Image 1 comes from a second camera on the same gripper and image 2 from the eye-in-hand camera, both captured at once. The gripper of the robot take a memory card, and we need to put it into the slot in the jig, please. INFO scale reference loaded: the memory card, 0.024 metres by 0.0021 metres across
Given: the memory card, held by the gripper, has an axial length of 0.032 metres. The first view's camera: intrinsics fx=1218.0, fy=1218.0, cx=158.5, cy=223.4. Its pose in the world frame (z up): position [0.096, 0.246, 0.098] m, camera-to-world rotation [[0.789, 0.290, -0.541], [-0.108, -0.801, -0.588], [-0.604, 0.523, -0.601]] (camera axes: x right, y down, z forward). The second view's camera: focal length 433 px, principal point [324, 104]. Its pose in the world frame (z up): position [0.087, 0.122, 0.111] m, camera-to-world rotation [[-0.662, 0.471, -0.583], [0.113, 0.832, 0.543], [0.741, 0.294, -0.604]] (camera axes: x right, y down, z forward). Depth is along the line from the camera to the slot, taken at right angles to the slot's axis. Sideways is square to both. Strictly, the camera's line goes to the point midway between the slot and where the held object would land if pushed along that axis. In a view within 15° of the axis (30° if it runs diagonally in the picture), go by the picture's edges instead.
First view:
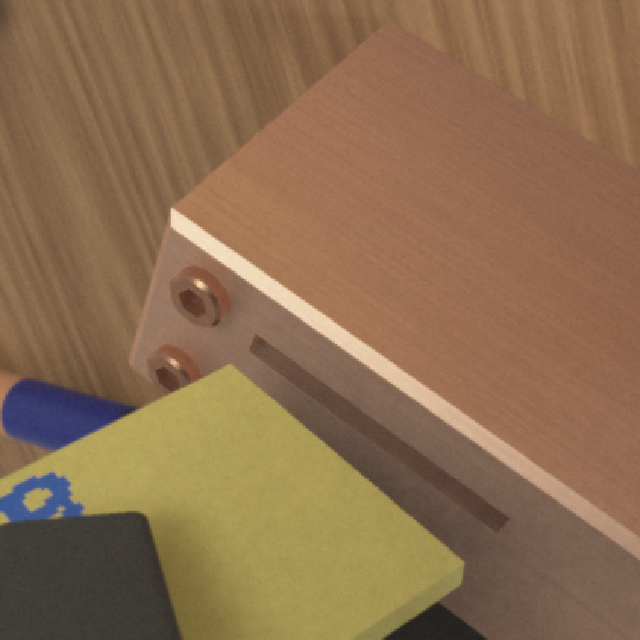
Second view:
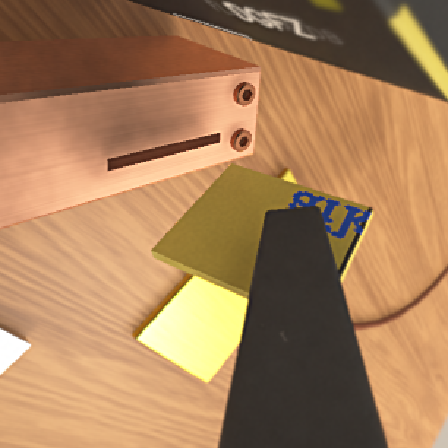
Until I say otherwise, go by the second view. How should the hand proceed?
Swing the memory card's tail end 13 degrees toward the bottom of the picture and 12 degrees toward the viewer, pivoting on its leading end. Twist it 19 degrees clockwise, as seen from its tail end. Move the memory card 5.6 mm toward the top of the picture and 5.5 mm toward the viewer. Then slide it straight in.
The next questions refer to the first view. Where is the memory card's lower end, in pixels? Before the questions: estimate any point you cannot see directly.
[337, 463]
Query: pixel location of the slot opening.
[373, 430]
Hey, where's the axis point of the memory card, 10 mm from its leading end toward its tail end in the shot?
[225, 528]
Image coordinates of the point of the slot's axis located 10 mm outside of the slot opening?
[307, 513]
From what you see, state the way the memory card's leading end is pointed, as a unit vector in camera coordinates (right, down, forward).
[0.82, -0.34, 0.47]
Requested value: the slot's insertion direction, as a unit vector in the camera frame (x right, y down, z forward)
[0.60, -0.52, 0.60]
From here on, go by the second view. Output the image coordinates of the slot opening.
[169, 149]
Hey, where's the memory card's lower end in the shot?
[195, 205]
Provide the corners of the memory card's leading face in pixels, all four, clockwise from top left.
[230, 163], [232, 170], [152, 257], [149, 249]
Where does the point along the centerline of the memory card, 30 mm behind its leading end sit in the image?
[338, 258]
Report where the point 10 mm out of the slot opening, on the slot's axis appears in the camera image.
[197, 168]
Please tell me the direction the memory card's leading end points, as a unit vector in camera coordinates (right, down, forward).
[-0.91, -0.22, 0.36]
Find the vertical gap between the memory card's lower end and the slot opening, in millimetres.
10.1 mm
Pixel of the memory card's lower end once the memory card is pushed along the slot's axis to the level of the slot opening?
[168, 184]
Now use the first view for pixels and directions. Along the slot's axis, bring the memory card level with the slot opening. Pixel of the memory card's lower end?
[406, 377]
